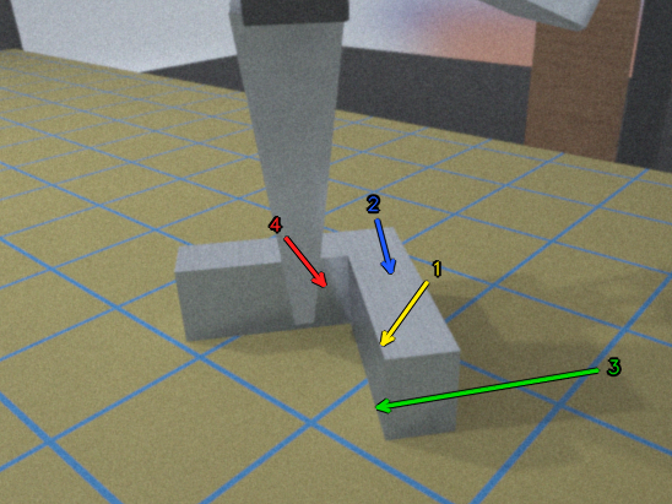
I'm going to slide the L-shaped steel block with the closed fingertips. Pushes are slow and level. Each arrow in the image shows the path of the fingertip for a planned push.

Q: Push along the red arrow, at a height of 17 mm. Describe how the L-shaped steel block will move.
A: It slides along with almost no turn.
